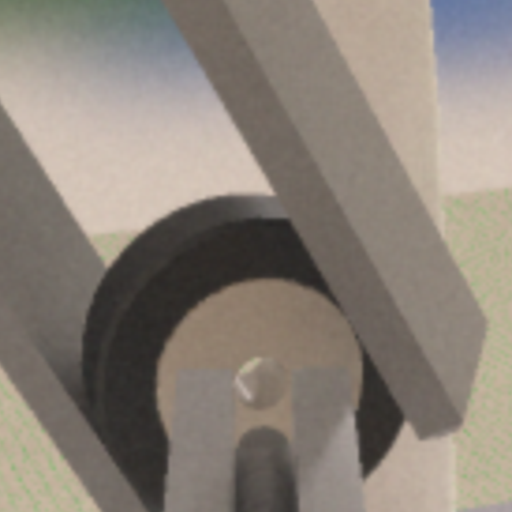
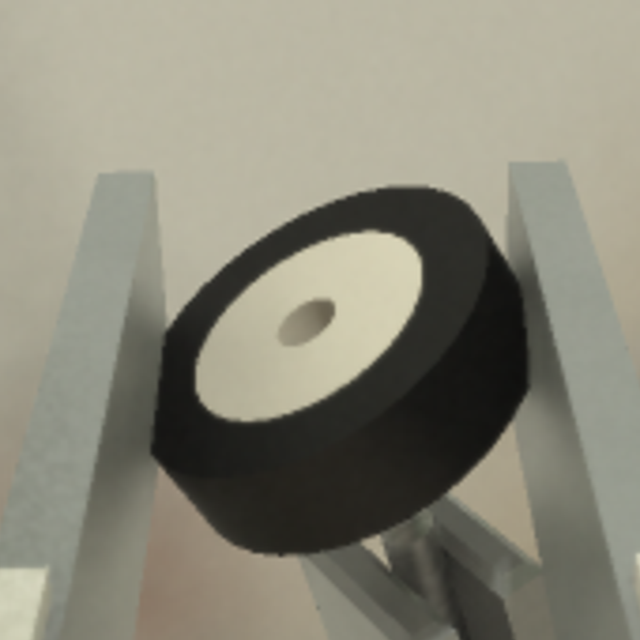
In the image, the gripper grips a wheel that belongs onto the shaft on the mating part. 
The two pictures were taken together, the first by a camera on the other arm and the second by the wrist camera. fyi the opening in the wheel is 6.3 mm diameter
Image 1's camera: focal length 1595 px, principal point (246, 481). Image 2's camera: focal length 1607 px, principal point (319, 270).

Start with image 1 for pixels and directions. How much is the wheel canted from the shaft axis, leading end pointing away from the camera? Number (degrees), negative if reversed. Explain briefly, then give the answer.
Leading end at (261, 383)
10 mm back along its center line: (240, 354)
If it were straight, that would be at (261, 346)
The difference has a component of 6.0 px away from the camera
At about 7.84 px/mm, that's 6.0 / 7.84 = 0.8 mm
Its back end leans asin(0.8 / 10) = 5° that way, so its leading end points toward the camera
So: -5

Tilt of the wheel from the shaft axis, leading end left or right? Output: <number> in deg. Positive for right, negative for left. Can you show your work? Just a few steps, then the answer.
Leading end at (261, 383)
10 mm back along its center line: (240, 354)
If it were straight, that would be at (261, 346)
The difference has a component of 20.3 px left
At about 8.5 px/mm, that's 20.3 / 8.5 = 2.4 mm
Its back end leans asin(2.4 / 10) = 14° that way, so its leading end points right
So: 14

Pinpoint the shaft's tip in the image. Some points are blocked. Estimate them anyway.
(263, 444)

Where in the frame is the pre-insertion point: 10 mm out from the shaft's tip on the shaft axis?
(263, 402)

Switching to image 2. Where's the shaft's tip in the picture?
(402, 515)

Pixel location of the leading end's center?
(365, 405)

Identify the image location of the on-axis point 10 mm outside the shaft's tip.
(378, 439)

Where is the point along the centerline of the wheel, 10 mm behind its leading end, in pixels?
(314, 333)

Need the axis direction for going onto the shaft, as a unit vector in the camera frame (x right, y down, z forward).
[0.27, 0.82, 0.51]

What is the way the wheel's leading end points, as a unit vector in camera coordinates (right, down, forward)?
[0.49, 0.71, 0.50]

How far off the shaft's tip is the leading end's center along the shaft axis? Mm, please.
14.5 mm

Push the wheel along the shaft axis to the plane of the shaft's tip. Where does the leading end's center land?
(401, 517)

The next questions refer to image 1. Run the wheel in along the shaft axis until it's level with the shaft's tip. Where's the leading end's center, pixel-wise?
(261, 443)

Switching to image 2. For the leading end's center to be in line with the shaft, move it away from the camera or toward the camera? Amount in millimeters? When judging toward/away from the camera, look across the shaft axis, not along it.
Away, 0.2 mm
